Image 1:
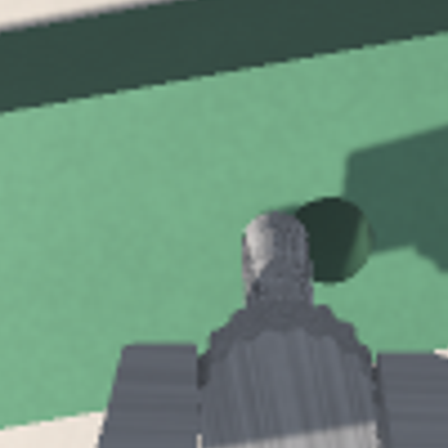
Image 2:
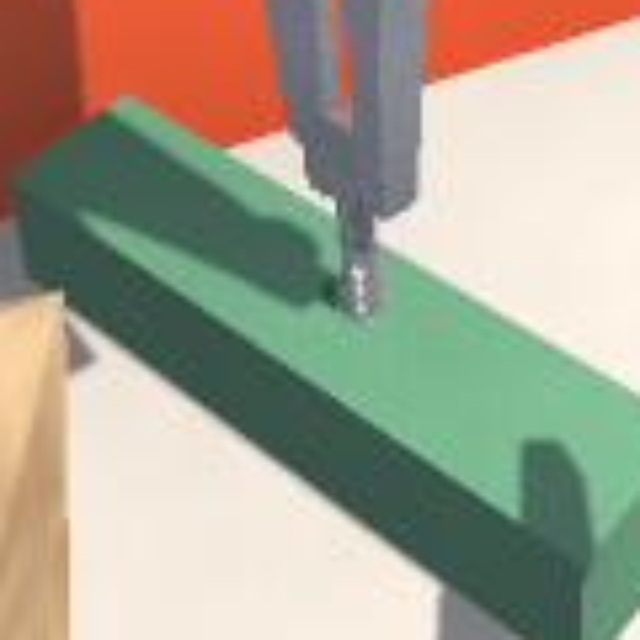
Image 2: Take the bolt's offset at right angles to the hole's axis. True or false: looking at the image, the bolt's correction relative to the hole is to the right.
False

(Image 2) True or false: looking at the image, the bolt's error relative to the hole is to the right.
True

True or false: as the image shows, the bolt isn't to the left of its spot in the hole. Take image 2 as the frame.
True

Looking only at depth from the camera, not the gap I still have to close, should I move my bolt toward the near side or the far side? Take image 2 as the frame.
Toward the far side.

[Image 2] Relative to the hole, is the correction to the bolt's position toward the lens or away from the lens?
Away from the lens
